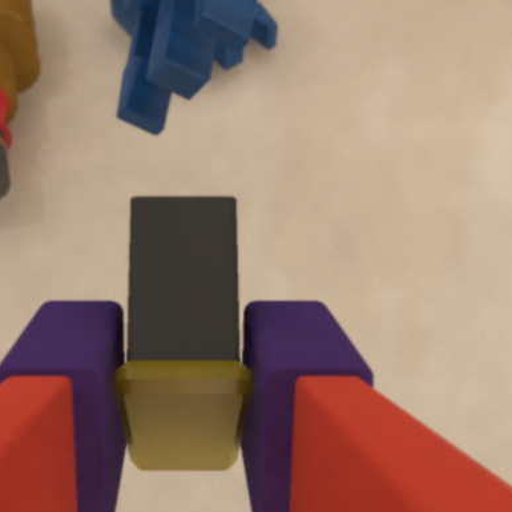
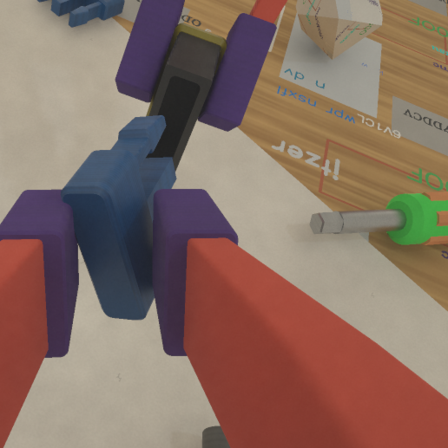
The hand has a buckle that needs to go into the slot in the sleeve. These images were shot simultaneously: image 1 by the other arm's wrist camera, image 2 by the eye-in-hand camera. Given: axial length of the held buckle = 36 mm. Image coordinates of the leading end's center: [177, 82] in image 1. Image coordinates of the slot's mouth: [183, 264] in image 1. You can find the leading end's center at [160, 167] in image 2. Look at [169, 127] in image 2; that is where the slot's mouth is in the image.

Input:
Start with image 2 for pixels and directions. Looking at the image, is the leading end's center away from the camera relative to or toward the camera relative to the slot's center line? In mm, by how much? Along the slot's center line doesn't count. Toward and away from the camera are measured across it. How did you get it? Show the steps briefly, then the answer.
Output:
Image 2: leading end at [160, 167], slot at [169, 127]
Image 1: leading end at [177, 82], slot at [183, 264]
Let g be the gap along the axis, d the offset away from image 2's camera, and s the offset to the right in image 2
s ≈ 1.1 mm
In image 2 it looks 9.6 mm out along the axis: 0.53 g + 0.85 d - 0.01 s = 9.6
In image 1 it looks 26.4 mm out along the axis: 0.89 g - 0.46 d + 0.02 s = 26.4
Solving: g = 26.8 mm, d = -5.4 mm
Answer: Toward, 5.4 mm
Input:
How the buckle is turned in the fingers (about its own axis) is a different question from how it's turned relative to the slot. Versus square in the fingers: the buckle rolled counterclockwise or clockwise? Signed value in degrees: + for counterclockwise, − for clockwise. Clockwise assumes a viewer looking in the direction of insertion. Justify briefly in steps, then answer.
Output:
Across its leading end, its midline runs from [146, 167] to [175, 167]
Square in the fingers, that would run from [145, 164] to [175, 170]
So it's rolled about 15° counterclockwise
Answer: 15
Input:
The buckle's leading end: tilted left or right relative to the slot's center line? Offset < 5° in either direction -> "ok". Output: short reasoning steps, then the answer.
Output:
Leading end at [160, 167]
30 mm back along its center line: [114, 243]
If it were straight, that would be at [133, 251]
The difference has a component of 19.8 px left
At about 4.89 px/mm, that's 19.8 / 4.89 = 4.0 mm
Its rear end leans asin(4.0 / 30) = 8° that way, so its leading end points right
Answer: Right
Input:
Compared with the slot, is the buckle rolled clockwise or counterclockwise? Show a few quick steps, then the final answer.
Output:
Across its leading end, its midline runs from [146, 167] to [175, 167]
Matched to the slot, that would run from [146, 161] to [174, 173]
So it's rolled about 30° counterclockwise
Answer: Counterclockwise
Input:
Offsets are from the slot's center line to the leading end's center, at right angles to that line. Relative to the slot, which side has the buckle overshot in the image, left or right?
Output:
Right
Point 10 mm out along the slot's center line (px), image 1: [183, 203]
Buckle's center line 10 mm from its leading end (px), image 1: [186, 27]
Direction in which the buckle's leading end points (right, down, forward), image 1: [-0.14, 0.93, -0.33]
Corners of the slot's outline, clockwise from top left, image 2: [171, 74], [201, 85], [166, 173], [140, 164]
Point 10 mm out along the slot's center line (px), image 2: [162, 146]
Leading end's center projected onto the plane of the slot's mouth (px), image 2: [178, 112]
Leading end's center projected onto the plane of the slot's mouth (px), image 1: [176, 245]
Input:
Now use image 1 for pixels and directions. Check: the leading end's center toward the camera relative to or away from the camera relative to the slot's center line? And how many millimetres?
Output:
Toward, 5.6 mm
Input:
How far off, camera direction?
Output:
5.6 mm too close to the camera.
